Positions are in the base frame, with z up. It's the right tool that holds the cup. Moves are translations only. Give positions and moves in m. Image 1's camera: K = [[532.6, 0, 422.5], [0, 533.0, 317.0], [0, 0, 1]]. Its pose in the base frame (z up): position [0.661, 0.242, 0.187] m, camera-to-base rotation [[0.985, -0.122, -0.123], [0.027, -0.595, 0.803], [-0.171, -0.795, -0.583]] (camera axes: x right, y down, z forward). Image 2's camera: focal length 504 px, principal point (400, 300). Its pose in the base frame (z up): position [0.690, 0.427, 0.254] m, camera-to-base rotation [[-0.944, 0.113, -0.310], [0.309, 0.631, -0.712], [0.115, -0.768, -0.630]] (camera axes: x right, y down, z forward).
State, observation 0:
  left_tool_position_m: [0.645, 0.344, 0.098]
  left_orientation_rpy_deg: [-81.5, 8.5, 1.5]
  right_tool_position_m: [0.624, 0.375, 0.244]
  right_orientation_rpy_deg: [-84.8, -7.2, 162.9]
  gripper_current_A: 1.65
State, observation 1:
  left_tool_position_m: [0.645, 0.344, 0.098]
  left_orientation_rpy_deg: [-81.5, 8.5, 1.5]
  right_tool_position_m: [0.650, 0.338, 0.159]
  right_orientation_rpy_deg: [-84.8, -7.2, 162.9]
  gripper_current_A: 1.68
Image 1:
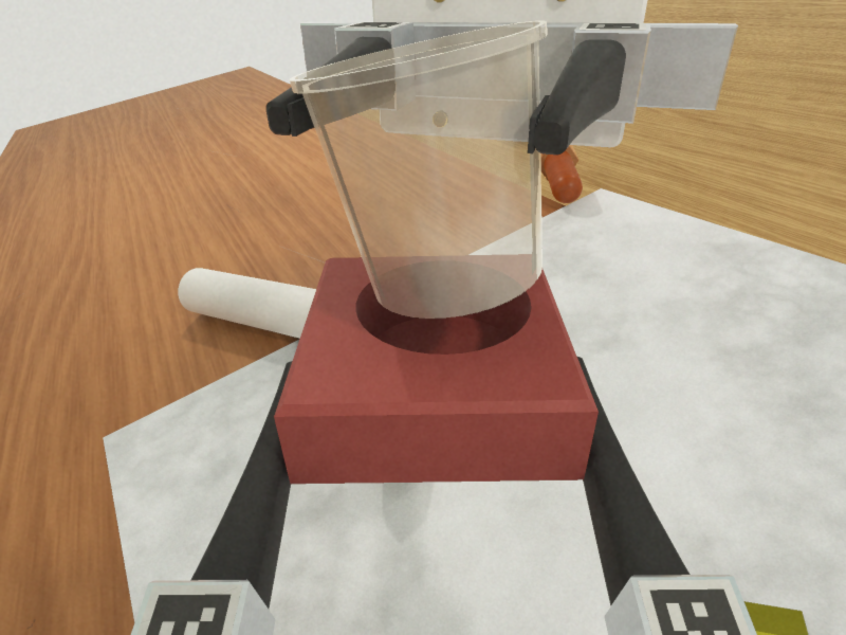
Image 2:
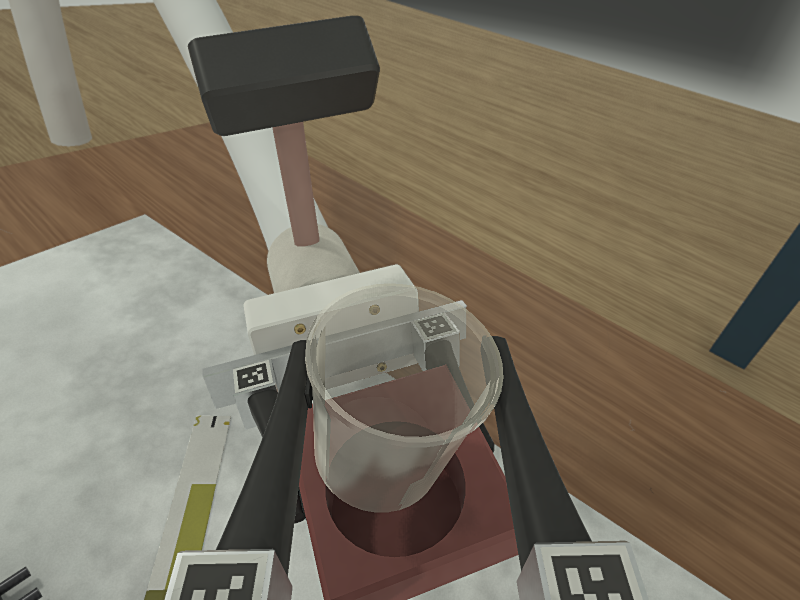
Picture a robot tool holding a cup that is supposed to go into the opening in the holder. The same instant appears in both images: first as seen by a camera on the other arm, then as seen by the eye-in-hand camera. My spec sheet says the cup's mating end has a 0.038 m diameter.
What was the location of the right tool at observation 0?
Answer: [0.624, 0.375, 0.244]
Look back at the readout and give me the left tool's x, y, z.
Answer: [0.645, 0.344, 0.098]
